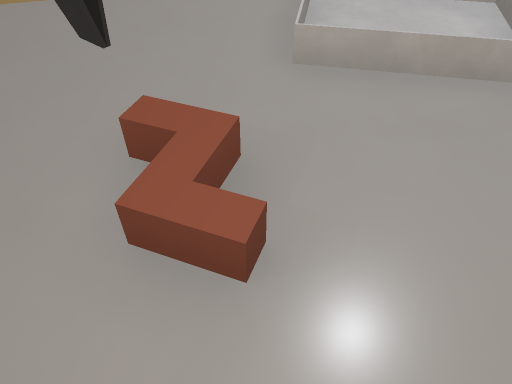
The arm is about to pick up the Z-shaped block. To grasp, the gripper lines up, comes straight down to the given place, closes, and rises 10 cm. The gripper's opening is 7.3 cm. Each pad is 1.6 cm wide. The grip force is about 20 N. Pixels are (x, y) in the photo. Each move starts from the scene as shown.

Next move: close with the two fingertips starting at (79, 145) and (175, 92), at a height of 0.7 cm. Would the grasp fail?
Yes

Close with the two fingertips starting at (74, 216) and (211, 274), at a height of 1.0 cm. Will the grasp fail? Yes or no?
Yes

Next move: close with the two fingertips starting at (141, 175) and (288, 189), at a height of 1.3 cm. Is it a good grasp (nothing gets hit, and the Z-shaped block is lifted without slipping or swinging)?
Yes.

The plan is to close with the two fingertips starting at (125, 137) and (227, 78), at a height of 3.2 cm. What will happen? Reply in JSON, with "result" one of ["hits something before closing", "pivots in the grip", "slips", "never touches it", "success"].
{"result": "never touches it"}

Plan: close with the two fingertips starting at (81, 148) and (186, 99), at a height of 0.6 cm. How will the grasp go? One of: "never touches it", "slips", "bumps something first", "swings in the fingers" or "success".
slips

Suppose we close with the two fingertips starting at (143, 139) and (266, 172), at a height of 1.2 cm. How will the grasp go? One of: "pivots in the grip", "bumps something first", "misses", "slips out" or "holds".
bumps something first

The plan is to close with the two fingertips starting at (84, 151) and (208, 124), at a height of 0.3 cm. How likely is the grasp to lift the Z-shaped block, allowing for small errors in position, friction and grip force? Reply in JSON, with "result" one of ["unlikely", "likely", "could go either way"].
{"result": "could go either way"}
